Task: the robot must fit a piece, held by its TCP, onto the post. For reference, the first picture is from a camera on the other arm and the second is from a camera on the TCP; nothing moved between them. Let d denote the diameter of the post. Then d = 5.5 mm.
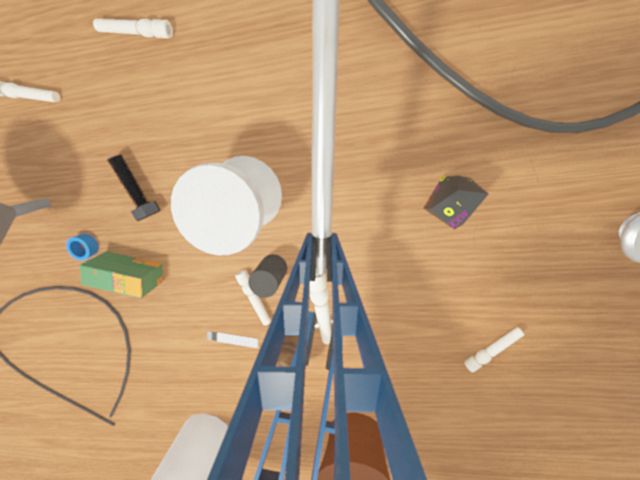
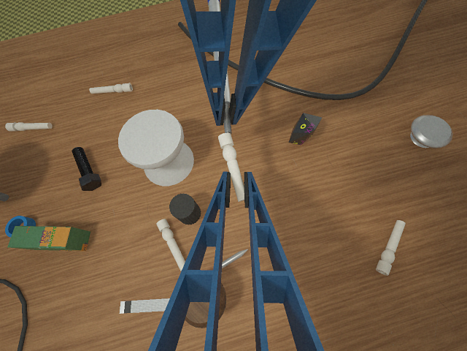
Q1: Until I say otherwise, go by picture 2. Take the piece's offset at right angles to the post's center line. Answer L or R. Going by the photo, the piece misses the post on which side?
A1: L
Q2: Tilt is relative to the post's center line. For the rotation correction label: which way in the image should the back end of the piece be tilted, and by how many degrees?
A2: Left, 9°
